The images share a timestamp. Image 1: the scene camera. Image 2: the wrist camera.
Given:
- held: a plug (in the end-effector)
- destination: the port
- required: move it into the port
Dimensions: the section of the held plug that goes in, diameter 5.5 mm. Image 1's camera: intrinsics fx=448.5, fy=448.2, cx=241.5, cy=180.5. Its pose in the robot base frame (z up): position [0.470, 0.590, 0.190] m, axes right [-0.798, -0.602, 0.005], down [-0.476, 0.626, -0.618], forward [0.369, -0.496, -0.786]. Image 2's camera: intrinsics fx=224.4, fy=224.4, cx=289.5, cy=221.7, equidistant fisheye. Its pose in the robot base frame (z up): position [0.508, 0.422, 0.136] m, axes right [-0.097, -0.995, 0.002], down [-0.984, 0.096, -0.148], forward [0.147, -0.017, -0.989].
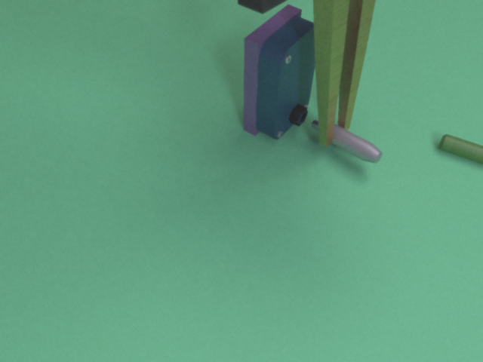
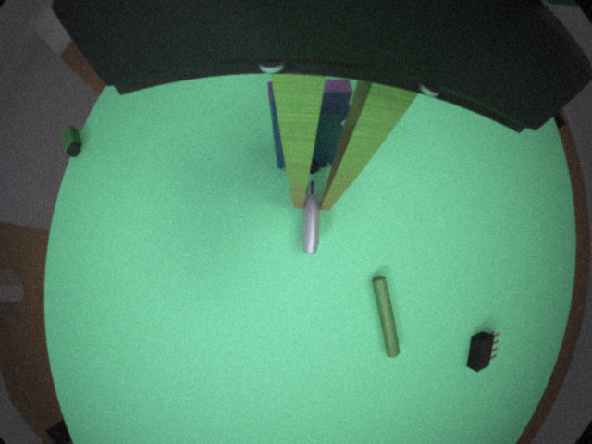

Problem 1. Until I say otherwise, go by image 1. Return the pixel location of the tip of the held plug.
(313, 122)

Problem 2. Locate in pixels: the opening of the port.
(303, 117)

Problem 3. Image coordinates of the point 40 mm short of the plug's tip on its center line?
(367, 151)

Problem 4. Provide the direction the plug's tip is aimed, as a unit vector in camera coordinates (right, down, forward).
[-0.69, -0.49, 0.54]

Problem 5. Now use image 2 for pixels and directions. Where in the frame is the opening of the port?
(310, 171)

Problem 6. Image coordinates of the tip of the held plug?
(312, 182)

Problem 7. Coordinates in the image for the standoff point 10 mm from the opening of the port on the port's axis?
(312, 185)

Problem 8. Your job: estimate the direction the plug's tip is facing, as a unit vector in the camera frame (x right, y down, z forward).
[0.06, -0.96, 0.27]

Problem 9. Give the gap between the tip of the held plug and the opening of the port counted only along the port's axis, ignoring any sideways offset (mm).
8 mm

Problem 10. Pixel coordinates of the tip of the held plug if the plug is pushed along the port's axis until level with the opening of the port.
(310, 172)

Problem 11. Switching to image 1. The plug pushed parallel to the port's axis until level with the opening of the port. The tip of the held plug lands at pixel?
(303, 117)

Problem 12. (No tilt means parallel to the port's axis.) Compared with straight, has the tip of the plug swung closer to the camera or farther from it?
farther

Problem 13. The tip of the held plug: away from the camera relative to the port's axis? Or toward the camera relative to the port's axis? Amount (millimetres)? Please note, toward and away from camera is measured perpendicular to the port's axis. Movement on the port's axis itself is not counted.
Away, 1 mm
